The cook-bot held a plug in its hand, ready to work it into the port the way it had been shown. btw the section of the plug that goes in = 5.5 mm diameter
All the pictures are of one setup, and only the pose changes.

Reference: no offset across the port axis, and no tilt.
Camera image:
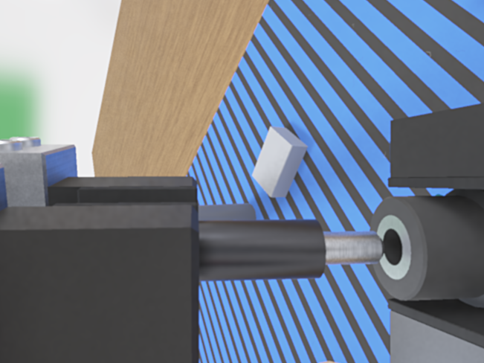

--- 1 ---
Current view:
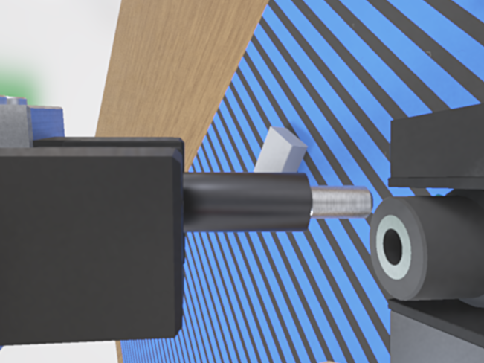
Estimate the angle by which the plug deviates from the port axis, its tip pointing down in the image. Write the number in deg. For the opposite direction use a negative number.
1

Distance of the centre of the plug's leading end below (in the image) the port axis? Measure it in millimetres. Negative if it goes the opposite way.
-7.6

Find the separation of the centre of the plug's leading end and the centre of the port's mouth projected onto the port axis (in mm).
4.8 mm

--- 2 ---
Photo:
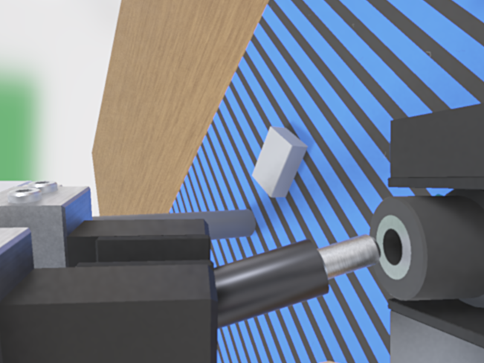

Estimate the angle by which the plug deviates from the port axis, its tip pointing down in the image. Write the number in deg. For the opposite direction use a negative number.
-16

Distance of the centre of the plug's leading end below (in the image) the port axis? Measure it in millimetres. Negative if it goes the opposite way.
0.0

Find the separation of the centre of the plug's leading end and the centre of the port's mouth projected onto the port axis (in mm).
2.0 mm

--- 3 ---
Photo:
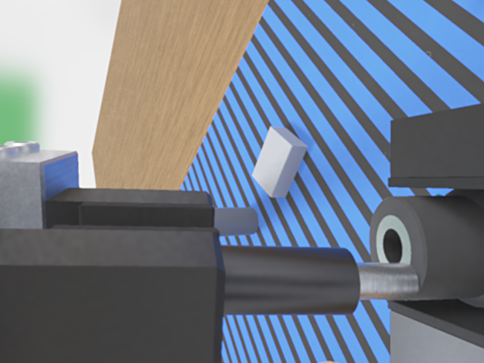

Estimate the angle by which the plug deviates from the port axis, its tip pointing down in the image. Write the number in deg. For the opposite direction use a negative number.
2

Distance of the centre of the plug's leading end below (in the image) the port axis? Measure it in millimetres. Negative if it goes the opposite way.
5.5

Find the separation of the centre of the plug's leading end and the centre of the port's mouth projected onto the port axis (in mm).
0.3 mm

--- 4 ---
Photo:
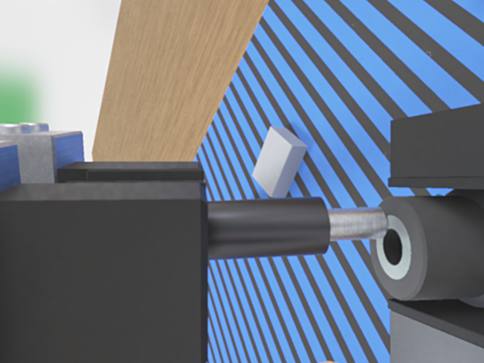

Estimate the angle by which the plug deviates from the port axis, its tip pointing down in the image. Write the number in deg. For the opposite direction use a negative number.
-2

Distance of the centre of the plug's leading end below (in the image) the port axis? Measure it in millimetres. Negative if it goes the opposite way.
-4.2

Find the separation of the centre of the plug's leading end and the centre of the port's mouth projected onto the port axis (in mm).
1.5 mm

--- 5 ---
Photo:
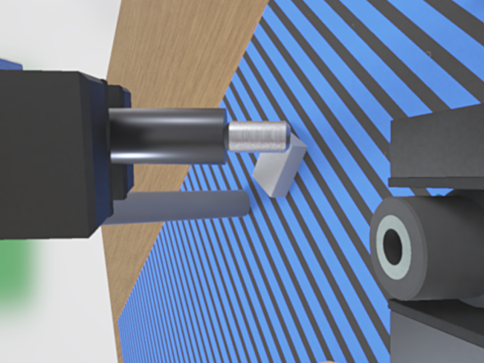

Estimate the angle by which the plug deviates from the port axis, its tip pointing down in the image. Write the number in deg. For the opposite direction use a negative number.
2

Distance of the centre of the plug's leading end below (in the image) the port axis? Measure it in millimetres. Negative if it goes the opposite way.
-18.9

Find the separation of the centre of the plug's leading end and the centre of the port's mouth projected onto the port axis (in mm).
17.5 mm

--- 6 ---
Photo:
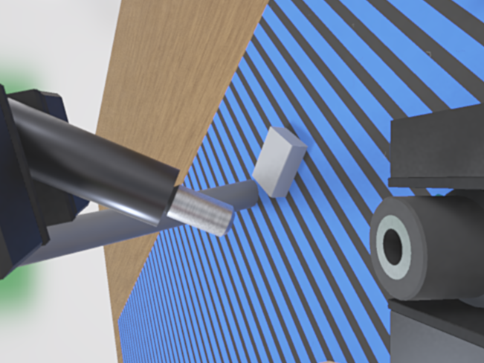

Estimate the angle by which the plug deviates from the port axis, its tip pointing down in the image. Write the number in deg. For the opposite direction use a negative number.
22

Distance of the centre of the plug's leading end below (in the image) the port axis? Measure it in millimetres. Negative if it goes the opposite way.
-4.4

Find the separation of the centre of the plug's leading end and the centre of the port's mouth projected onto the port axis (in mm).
27.9 mm
